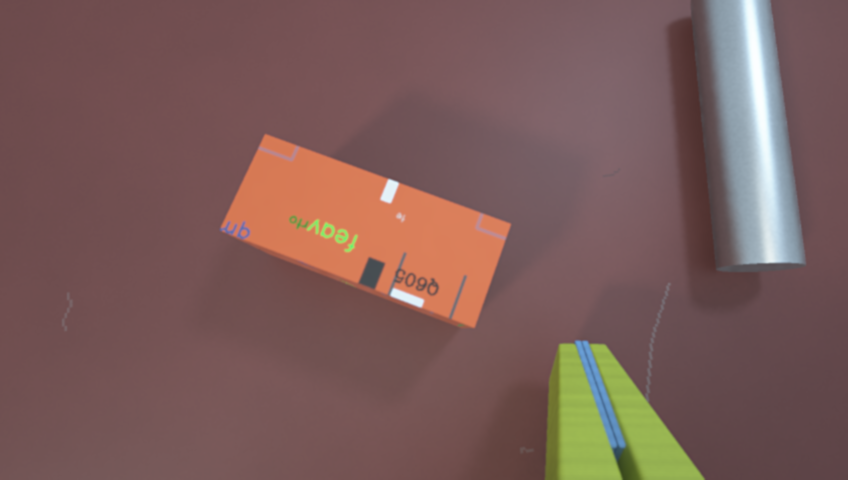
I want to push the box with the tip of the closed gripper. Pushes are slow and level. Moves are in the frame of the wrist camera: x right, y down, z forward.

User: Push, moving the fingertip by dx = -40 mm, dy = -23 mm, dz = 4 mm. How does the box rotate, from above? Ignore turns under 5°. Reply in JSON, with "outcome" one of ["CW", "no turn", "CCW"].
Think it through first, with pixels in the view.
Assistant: The push goes from [575, 358] to [421, 269].
In the view, it goes mostly left.
The center of mass is at [373, 241].
The push's line passes through the center of mass.
Pushing left, through the center of mass, slides it with almost no turn.
Answer: {"outcome": "no turn"}

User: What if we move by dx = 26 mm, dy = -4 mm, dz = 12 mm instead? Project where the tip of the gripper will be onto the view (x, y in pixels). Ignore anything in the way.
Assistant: [650, 335]
